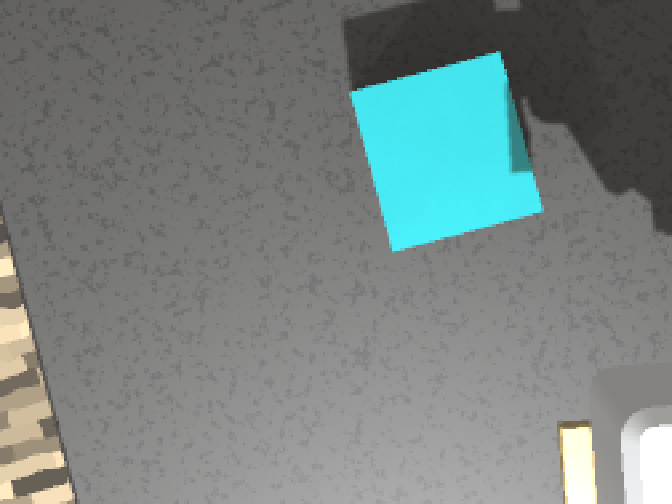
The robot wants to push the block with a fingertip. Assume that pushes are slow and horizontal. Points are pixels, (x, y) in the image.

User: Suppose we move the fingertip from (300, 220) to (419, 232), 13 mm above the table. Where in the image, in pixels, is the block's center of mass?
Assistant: (444, 149)

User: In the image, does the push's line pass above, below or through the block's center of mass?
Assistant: Below it

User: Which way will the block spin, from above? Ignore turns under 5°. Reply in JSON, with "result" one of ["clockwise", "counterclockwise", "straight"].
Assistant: {"result": "counterclockwise"}
